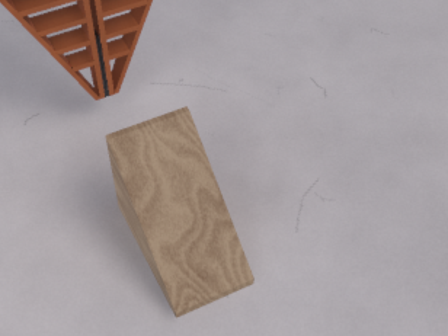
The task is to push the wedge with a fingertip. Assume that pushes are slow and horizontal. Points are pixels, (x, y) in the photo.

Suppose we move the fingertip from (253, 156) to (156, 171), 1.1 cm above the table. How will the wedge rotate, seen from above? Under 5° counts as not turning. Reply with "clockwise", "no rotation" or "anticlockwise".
anticlockwise
